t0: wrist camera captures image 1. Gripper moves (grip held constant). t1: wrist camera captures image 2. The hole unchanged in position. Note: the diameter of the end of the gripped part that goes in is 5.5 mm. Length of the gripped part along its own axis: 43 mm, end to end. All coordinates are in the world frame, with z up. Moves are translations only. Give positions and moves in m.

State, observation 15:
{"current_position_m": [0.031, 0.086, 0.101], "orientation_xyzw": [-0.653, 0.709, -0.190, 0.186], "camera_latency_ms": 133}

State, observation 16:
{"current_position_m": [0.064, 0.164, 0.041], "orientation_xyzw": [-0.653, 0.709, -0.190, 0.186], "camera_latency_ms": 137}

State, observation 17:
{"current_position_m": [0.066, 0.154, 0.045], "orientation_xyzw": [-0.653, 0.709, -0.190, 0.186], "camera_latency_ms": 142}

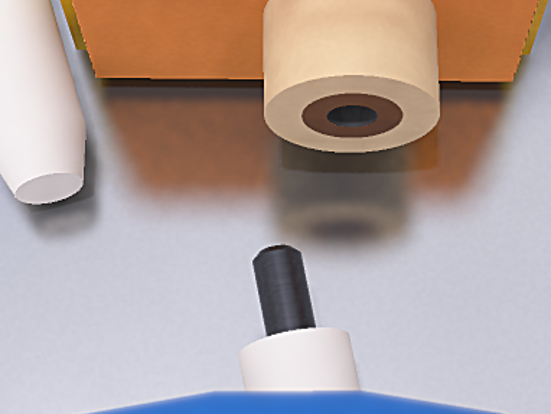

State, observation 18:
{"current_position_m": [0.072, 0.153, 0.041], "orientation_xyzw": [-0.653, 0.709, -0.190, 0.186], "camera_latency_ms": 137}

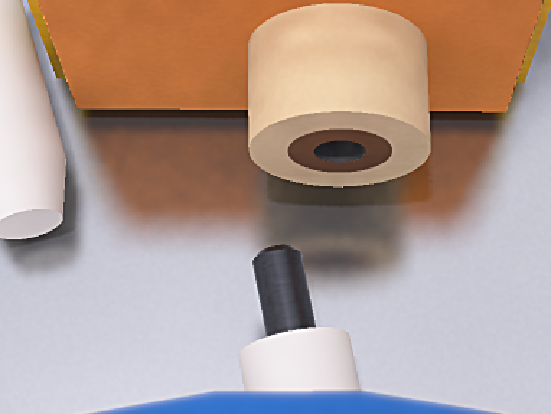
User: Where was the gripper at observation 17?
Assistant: [0.066, 0.154, 0.045]

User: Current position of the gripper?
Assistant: [0.072, 0.153, 0.041]
